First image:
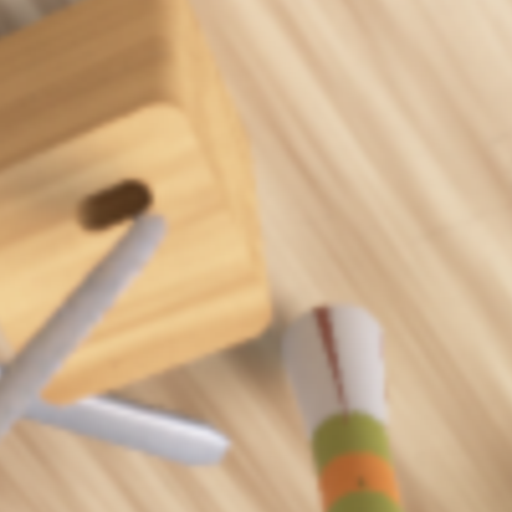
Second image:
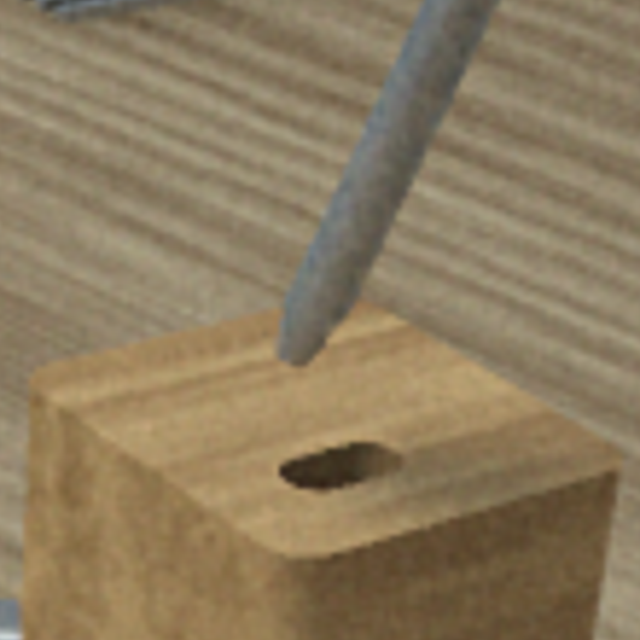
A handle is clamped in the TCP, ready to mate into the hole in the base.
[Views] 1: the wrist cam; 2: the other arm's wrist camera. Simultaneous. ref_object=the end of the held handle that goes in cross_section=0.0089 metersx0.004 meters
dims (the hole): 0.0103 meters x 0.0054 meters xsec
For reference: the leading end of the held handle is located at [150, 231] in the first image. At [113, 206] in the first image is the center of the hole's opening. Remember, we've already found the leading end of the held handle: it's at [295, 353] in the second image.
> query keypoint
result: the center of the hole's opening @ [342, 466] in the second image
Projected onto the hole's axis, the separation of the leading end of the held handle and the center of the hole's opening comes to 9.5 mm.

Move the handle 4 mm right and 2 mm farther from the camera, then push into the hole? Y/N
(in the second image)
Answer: No. Tilt the handle's tail end 19.0° left and 3.6° closer to the camera, pivoting on its leading end. Turn it 36.0° clockwise, as seen from its tail end. Then make that move, and guide it straight in.
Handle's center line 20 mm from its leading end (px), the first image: [90, 300]
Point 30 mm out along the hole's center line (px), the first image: [108, 321]
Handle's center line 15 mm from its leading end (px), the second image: [386, 160]
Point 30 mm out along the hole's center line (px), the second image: [384, 60]
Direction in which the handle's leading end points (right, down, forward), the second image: [-0.39, 0.77, 0.51]
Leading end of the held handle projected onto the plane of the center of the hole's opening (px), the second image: [284, 475]
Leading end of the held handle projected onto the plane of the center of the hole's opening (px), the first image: [150, 198]
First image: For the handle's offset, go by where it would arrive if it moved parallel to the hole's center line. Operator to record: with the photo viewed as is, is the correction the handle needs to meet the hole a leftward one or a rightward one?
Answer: Leftward
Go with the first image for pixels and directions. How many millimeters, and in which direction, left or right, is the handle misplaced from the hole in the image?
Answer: 5 mm, right
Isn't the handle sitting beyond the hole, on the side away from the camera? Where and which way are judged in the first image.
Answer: No
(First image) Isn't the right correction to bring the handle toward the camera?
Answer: No
